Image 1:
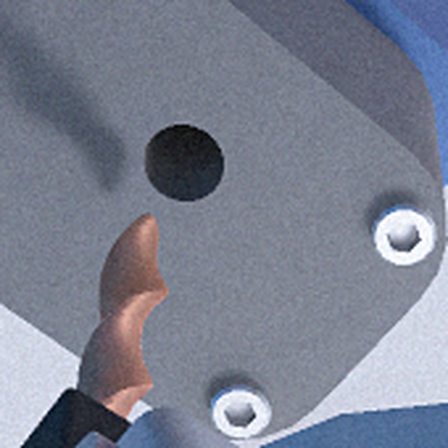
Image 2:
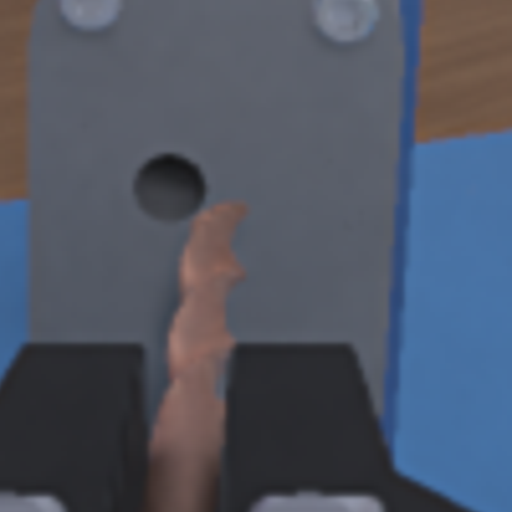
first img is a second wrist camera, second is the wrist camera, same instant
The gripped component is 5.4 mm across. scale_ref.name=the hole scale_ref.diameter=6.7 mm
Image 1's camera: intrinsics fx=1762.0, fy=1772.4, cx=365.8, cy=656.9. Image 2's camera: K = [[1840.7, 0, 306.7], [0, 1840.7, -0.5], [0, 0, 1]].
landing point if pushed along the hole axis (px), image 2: (224, 189)
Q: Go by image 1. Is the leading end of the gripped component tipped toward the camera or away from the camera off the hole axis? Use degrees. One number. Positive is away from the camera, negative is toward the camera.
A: -1
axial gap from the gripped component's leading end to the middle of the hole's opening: 6.6 mm
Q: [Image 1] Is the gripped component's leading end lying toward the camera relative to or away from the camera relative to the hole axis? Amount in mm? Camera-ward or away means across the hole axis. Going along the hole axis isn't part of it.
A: away, 4.5 mm
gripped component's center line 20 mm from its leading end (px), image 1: (116, 373)
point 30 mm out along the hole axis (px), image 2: (131, 335)
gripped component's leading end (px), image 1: (143, 243)
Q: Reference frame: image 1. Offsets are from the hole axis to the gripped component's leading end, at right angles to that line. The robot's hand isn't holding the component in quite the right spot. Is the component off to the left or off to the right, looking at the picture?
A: It's off to the left.
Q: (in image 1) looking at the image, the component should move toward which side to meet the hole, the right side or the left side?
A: the right side
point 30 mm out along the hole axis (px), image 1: (156, 343)
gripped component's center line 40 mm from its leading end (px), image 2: (192, 449)
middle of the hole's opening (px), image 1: (184, 163)
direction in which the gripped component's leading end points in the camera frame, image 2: [0.00, -0.27, 0.96]
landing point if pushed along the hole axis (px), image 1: (149, 208)
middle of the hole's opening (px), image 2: (169, 188)
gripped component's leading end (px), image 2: (219, 217)
